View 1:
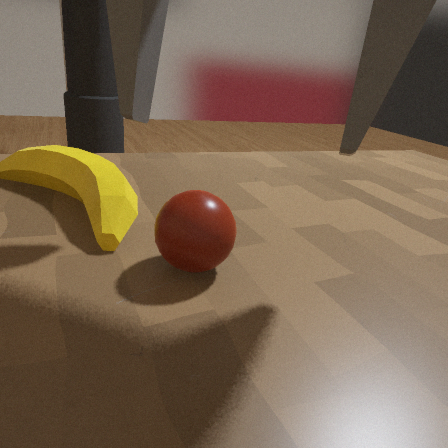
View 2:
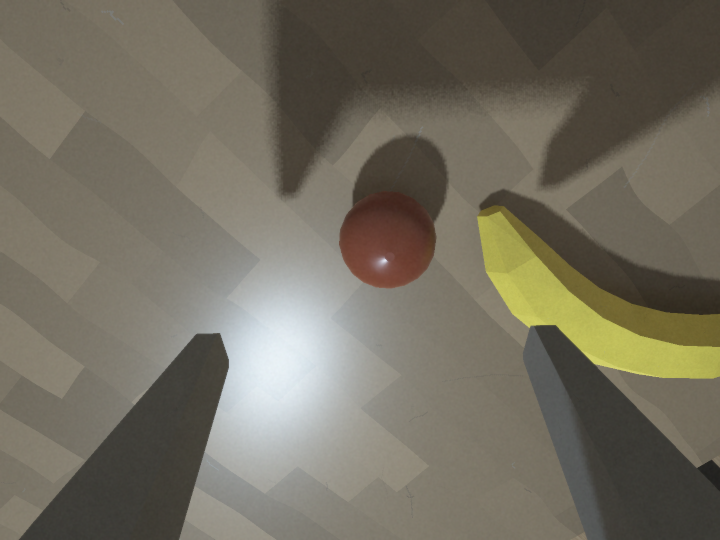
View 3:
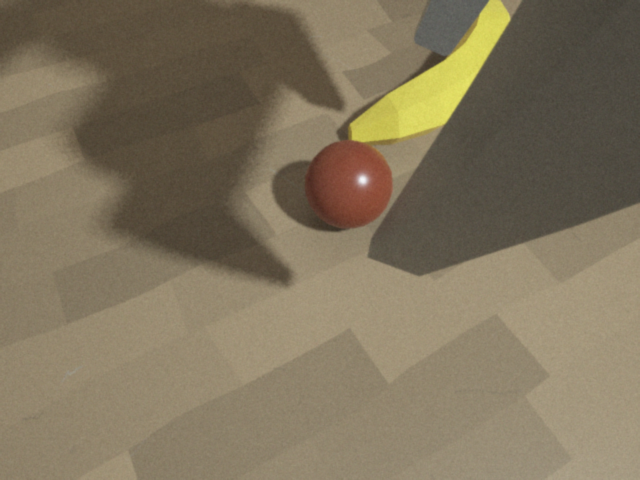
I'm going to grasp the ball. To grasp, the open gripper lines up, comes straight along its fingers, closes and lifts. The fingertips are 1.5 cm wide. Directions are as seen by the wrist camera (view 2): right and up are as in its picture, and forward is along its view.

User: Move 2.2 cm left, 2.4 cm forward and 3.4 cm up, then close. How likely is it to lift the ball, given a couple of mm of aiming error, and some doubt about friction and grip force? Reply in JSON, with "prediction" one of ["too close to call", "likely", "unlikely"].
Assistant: {"prediction": "too close to call"}

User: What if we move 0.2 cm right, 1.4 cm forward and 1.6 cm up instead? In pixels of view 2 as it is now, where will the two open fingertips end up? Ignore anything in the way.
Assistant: (244, 292) and (516, 285)

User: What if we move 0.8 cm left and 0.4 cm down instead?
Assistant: (200, 360) and (501, 353)
